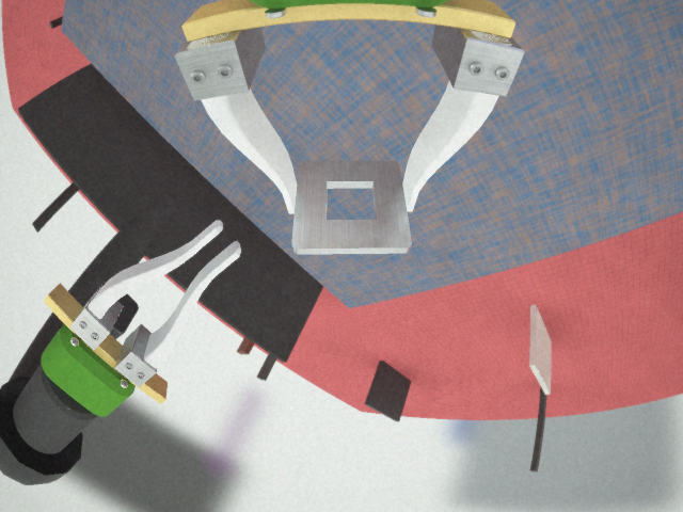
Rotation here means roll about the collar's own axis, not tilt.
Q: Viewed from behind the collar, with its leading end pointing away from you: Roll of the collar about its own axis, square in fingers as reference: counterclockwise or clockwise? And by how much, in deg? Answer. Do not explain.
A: 0°
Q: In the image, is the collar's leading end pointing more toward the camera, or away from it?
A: away
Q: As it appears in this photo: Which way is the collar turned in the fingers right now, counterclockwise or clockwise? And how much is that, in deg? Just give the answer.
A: 0°
